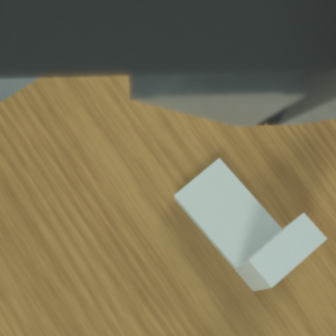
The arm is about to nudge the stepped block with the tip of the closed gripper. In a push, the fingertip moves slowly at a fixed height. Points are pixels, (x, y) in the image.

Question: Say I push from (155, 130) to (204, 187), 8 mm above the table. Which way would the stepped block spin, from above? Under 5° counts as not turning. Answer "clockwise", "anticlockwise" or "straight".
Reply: straight
